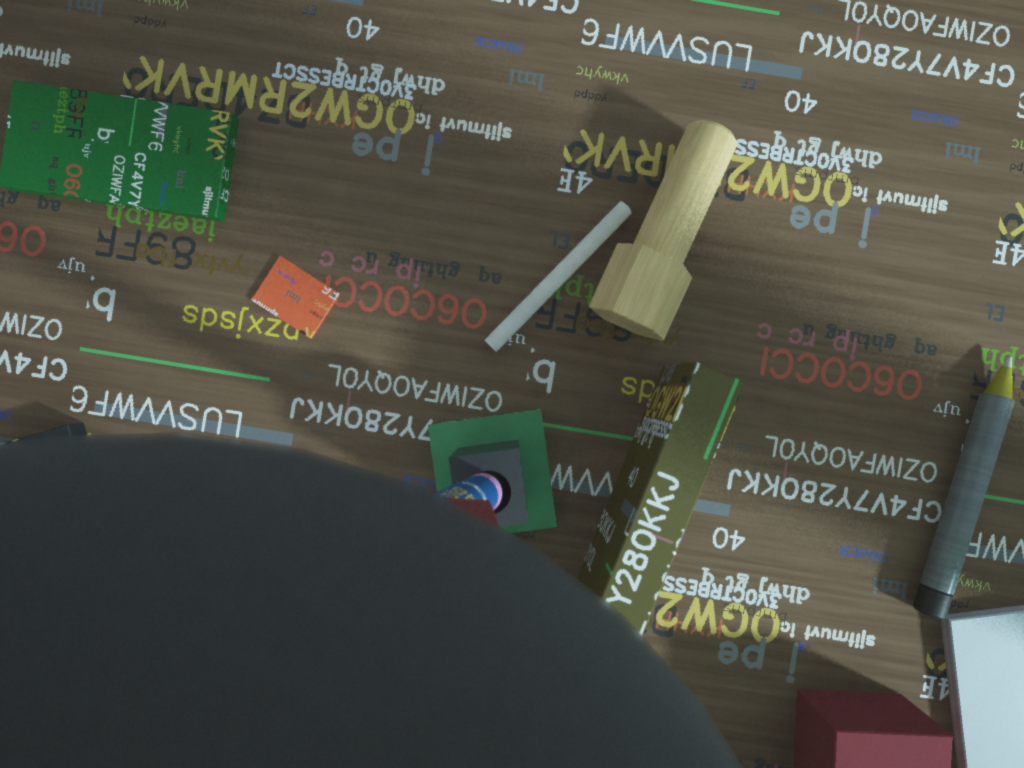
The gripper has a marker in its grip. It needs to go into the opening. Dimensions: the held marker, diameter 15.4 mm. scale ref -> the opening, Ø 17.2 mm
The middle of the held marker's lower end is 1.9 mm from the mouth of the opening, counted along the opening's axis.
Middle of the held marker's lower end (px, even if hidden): (482, 492)
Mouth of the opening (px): (489, 492)
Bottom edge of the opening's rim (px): (489, 514)
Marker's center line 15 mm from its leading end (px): (476, 496)
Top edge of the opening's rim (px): (488, 470)
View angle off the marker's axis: 9 degrees
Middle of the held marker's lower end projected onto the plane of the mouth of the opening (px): (482, 492)
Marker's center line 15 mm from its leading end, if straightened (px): (480, 499)
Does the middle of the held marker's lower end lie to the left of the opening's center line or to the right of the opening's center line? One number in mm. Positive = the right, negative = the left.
-2
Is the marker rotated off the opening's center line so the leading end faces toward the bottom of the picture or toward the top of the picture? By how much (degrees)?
4 degrees down
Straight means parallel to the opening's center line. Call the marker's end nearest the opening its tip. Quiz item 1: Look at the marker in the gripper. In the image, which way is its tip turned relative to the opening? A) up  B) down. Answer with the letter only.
B
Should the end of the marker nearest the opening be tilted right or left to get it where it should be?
left
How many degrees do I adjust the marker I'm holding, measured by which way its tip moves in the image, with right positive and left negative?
-5°
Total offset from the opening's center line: 2 mm
